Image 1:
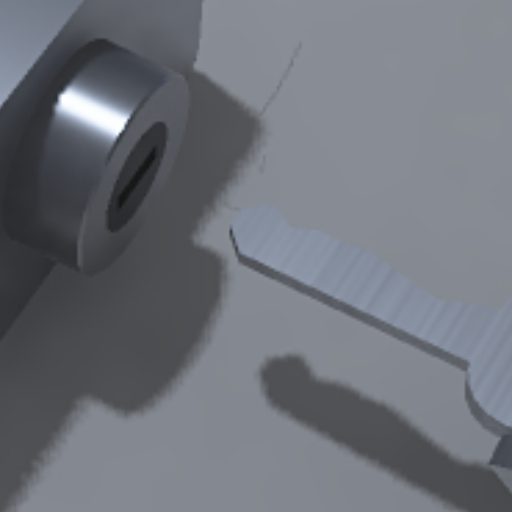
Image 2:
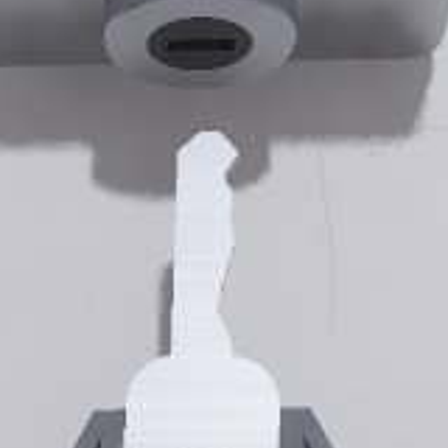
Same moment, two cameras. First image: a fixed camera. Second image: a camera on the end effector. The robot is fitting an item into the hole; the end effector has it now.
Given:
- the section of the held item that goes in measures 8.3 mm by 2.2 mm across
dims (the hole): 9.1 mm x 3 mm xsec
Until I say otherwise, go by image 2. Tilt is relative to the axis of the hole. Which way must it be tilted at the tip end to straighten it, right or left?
left

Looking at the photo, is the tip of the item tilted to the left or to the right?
To the right.

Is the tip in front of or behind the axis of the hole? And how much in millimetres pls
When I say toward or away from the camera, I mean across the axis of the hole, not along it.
behind, 2 mm

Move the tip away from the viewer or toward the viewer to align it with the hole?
toward

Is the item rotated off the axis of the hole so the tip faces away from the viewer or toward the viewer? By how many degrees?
away, 4.1°

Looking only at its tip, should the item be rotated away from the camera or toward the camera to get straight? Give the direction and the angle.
Toward the camera, 4.1°

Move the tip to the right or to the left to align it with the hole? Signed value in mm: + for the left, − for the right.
1
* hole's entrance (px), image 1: [137, 177]
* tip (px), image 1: [235, 222]
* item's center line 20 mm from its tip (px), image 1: [389, 294]
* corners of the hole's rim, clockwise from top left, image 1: [156, 142], [155, 157], [117, 211], [117, 197]
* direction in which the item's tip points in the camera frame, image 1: [-0.84, -0.42, 0.34]
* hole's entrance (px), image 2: [199, 44]
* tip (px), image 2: [209, 135]
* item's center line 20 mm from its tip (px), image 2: [206, 274]
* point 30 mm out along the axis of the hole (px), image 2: [202, 255]
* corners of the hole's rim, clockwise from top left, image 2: [165, 39], [233, 38], [233, 49], [166, 50]
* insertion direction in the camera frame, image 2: [0.00, -0.98, 0.22]
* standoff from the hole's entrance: 13 mm
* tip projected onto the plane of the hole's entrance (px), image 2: [208, 50]
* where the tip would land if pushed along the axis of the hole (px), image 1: [141, 177]
